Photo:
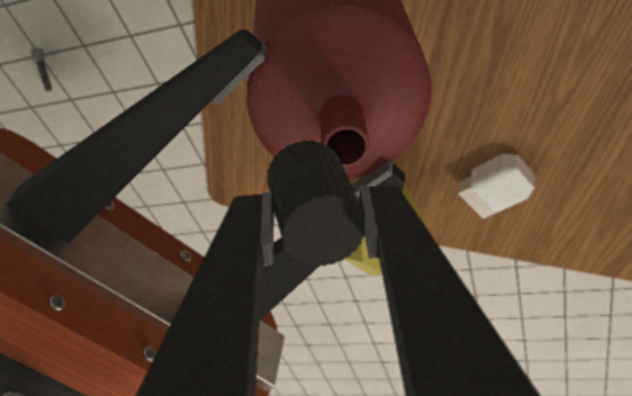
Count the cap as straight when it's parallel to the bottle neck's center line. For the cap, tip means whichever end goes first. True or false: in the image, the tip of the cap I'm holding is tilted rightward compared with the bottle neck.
False

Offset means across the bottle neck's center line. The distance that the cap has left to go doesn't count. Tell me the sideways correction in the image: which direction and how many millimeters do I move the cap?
Right, 9 mm

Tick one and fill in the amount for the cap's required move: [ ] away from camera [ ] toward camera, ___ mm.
Away from camera, 1 mm

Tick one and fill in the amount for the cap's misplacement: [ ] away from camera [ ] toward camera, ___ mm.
Toward camera, 1 mm

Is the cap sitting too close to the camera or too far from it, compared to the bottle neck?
Too close
